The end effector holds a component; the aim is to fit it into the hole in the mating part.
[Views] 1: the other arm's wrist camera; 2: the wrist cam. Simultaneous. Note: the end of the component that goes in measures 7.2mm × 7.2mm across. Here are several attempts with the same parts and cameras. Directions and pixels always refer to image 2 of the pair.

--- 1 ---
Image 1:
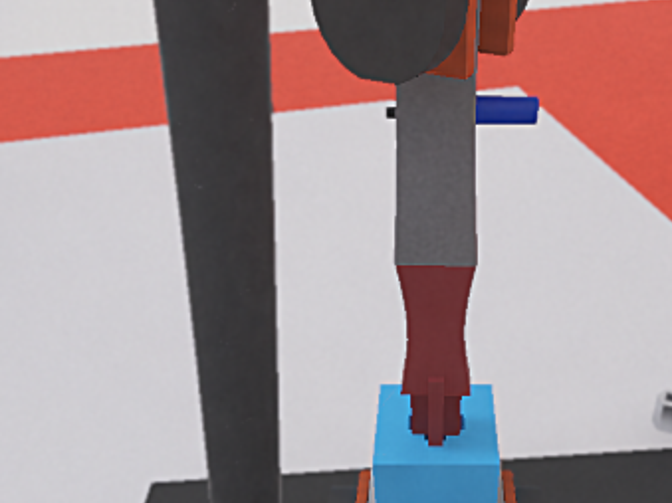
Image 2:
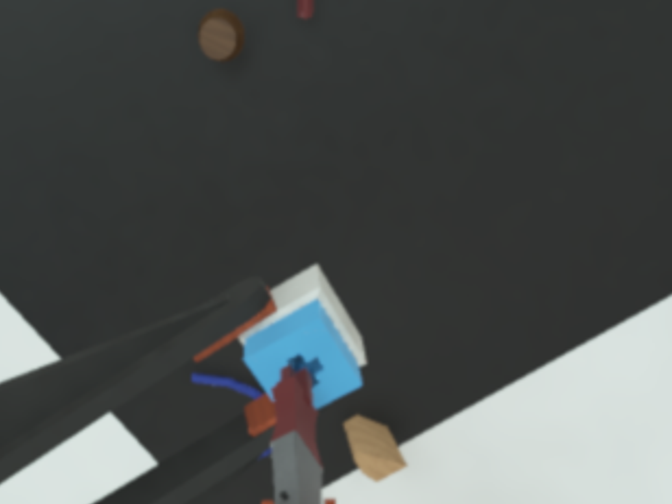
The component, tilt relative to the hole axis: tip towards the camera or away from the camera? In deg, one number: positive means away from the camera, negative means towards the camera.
0

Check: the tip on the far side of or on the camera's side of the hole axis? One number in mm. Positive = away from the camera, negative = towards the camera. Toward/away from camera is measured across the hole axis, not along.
1
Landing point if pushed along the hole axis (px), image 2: (293, 378)

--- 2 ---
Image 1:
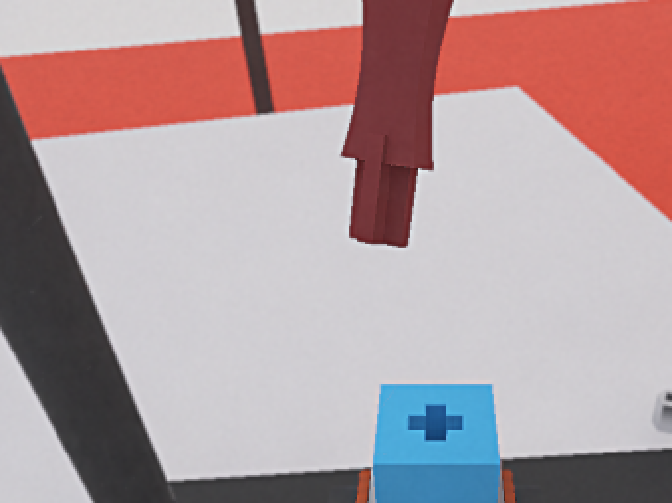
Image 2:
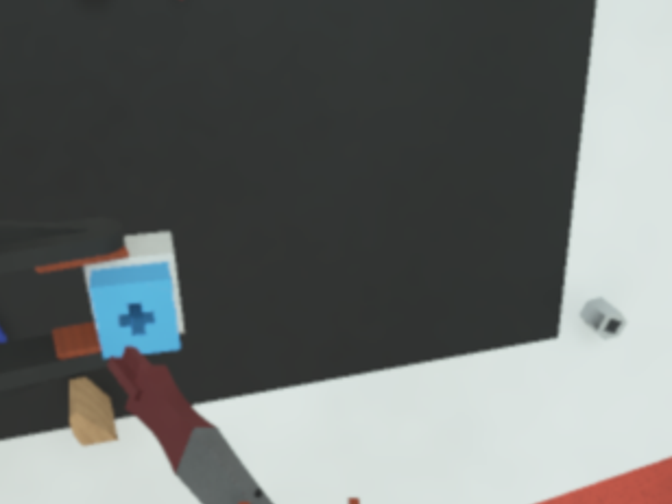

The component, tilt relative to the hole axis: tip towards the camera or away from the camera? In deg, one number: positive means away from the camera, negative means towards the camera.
-6

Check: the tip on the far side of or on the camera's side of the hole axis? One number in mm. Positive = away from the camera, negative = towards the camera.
-7
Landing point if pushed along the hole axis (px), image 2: (123, 293)

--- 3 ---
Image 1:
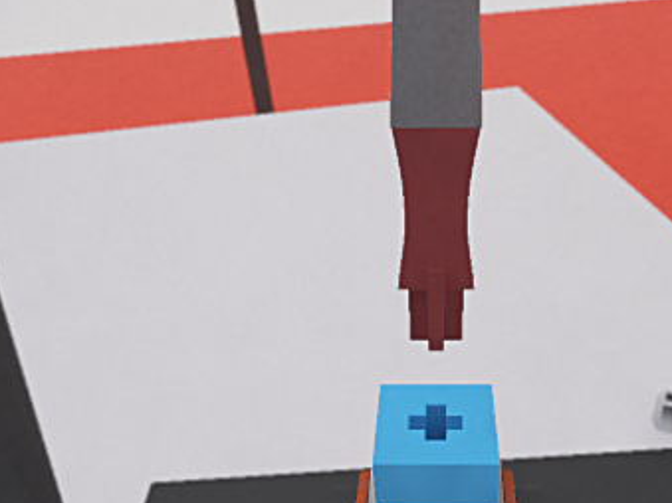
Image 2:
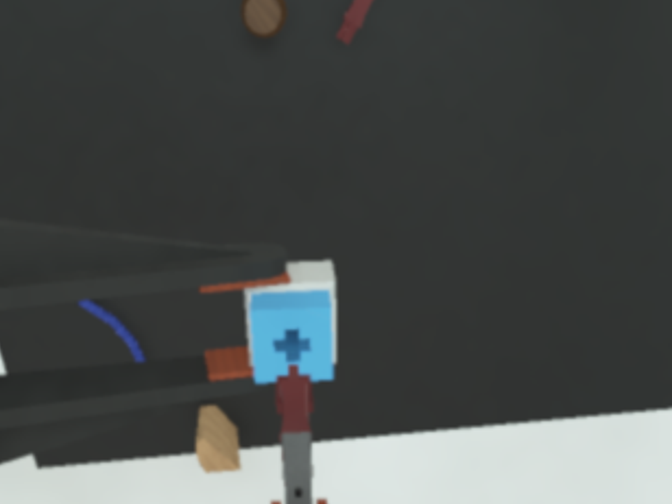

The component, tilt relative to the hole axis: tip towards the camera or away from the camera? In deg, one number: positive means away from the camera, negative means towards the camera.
0

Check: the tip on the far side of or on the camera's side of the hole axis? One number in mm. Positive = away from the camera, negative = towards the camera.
0
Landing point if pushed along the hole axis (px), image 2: (292, 346)

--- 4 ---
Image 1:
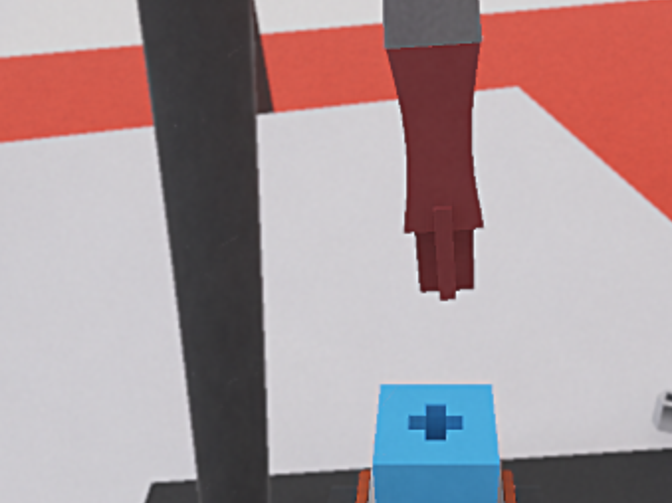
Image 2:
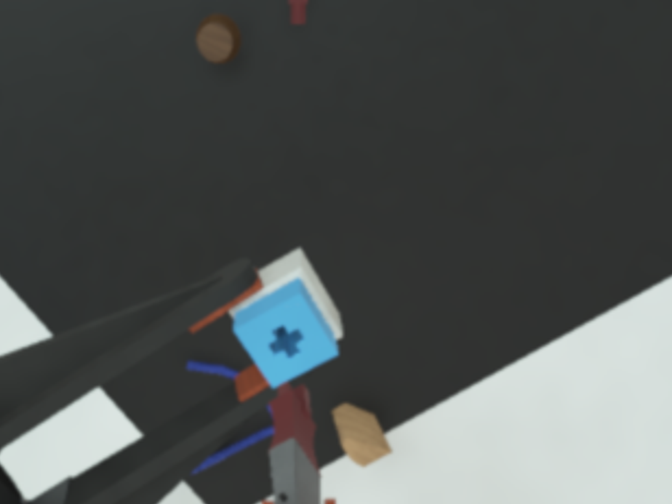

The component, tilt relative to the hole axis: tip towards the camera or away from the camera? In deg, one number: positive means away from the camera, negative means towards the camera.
4

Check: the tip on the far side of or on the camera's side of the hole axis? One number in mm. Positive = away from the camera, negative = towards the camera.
1
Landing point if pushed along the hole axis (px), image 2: (289, 346)

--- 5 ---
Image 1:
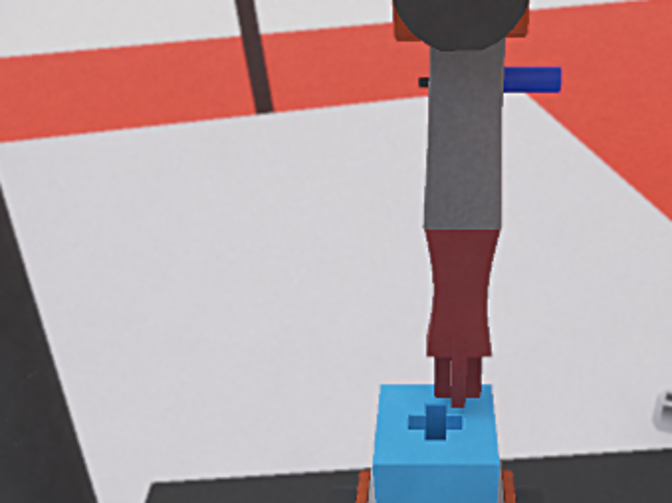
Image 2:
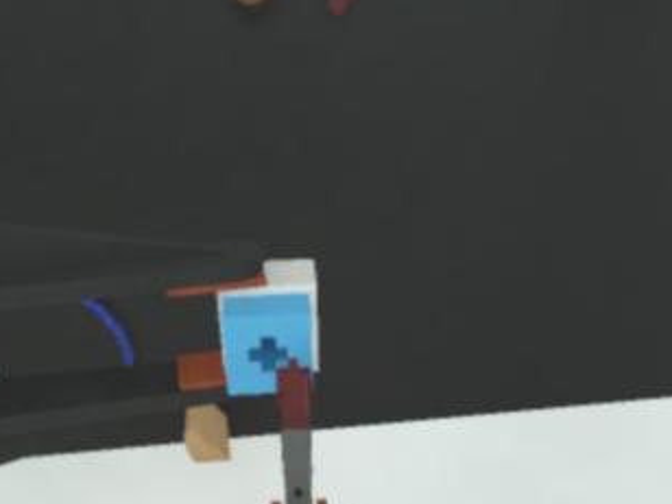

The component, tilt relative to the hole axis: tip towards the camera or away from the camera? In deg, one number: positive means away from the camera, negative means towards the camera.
0

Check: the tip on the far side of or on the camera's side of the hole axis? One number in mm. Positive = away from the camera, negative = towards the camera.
3
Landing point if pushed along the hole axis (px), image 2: (293, 368)

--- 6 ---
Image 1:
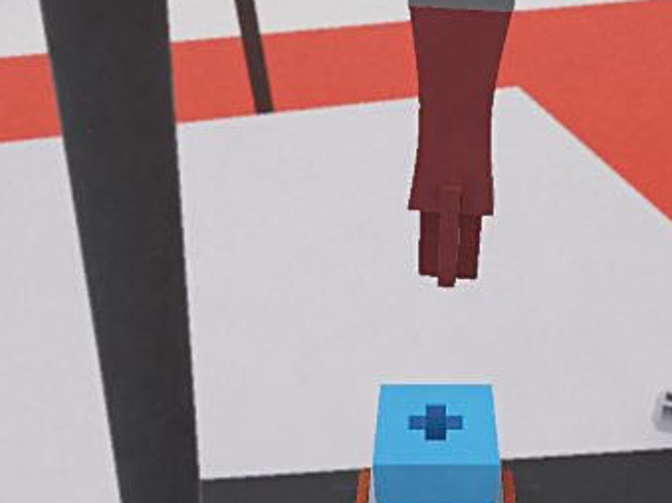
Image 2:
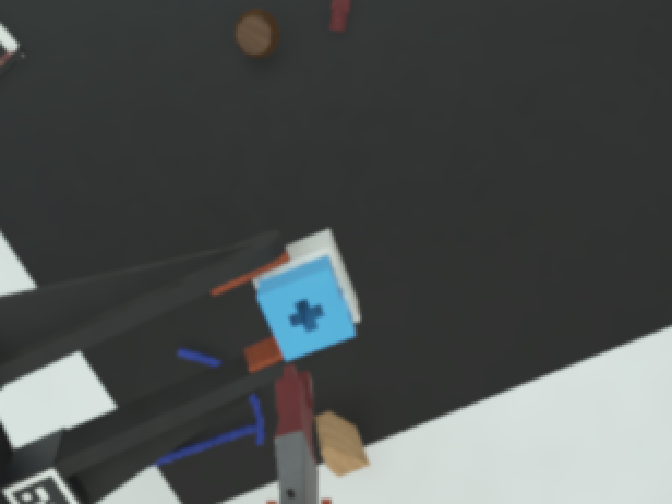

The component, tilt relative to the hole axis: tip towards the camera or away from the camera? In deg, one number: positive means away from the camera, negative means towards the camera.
-1

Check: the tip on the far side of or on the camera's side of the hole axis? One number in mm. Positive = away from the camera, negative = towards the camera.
3
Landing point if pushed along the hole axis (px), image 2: (295, 326)
